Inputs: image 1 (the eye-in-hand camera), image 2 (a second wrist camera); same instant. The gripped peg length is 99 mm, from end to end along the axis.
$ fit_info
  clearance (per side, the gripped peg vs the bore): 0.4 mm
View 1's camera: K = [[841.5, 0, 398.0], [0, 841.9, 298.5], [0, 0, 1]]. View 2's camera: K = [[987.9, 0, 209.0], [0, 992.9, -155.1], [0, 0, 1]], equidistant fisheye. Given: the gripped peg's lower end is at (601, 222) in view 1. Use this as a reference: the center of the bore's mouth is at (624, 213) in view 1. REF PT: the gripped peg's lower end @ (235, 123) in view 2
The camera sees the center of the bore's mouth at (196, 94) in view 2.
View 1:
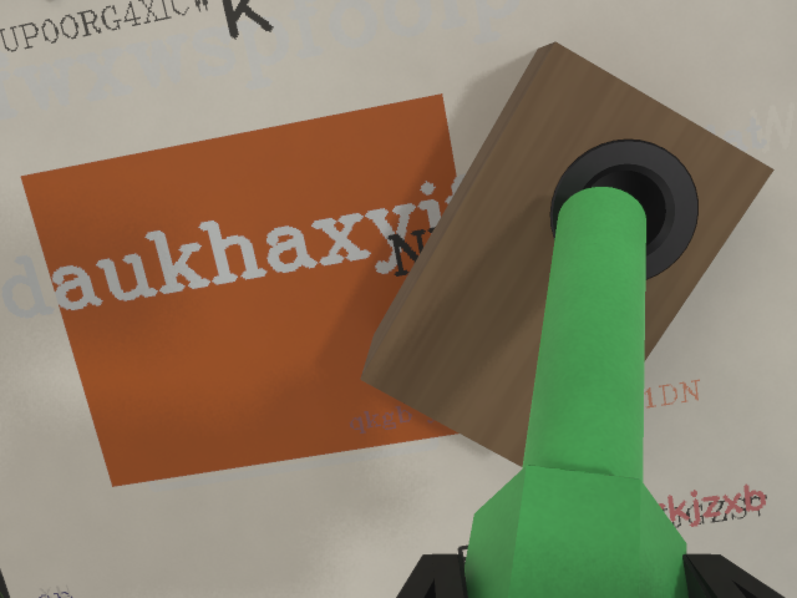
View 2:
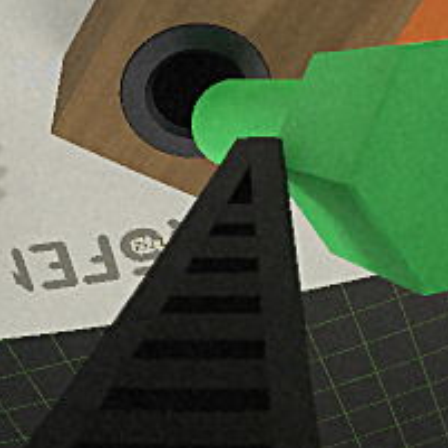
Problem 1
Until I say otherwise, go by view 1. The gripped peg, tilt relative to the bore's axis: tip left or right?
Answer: right
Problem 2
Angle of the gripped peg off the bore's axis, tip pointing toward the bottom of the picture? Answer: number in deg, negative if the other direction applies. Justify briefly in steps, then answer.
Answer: Tip at (601, 222)
50 mm back along its center line: (586, 411)
If it were straight, that would be at (663, 279)
The difference has a component of 145.9 px toward the bottom of the picture
At about 6.43 px/mm, that's 145.9 / 6.43 = 22.7 mm
Its back end leans asin(22.7 / 50) = 27° that way, so its tip points toward the top of the picture
Answer: -27
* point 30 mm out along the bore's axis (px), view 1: (658, 239)
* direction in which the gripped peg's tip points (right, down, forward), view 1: [0.22, -0.65, 0.72]
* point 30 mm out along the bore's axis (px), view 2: (204, 175)
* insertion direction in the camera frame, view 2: [-0.06, -0.25, 0.97]
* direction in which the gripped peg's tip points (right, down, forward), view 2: [-0.22, 0.23, 0.95]
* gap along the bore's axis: 12.0 mm
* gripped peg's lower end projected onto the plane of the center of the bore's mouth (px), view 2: (230, 93)
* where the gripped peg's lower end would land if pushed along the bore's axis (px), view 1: (591, 213)
